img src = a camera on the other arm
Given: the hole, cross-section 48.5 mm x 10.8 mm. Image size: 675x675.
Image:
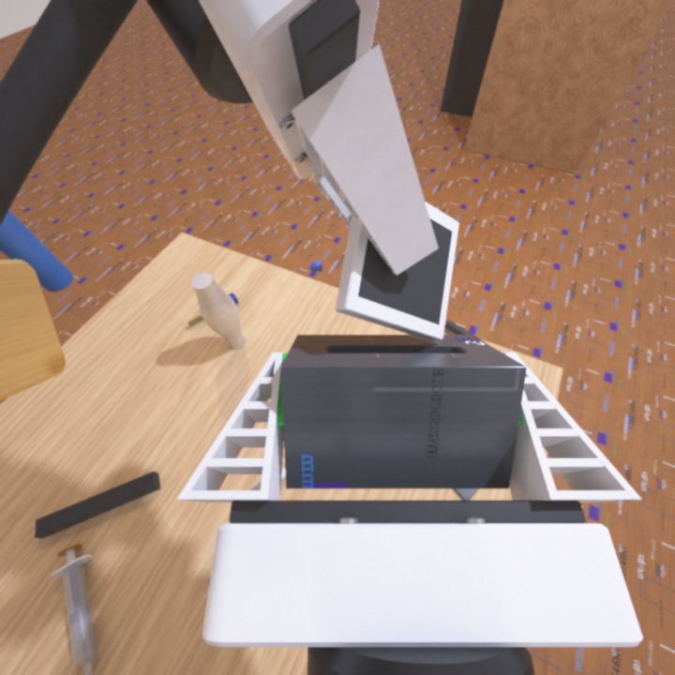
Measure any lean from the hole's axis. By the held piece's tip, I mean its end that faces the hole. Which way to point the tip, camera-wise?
Away from the camera.
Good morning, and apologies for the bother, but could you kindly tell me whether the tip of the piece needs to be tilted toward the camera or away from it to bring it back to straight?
Away
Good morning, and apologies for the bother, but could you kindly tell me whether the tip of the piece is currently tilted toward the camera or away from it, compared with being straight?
Toward
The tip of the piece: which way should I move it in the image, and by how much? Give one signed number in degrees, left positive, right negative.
-6°
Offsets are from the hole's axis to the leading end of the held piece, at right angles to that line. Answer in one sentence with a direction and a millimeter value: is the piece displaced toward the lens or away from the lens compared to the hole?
It is displaced 2 mm toward the lens.
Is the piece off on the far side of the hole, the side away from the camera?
No
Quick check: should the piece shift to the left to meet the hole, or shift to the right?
It should shift to the right.
